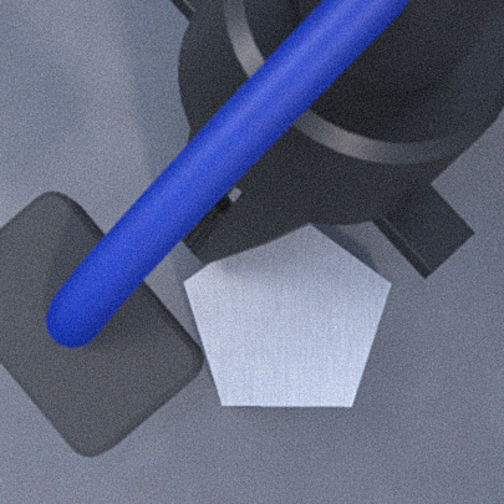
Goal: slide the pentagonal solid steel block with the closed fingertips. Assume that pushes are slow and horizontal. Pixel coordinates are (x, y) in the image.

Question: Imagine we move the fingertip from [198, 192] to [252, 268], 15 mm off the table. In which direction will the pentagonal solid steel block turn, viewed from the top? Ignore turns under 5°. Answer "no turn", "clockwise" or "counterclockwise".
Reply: no turn
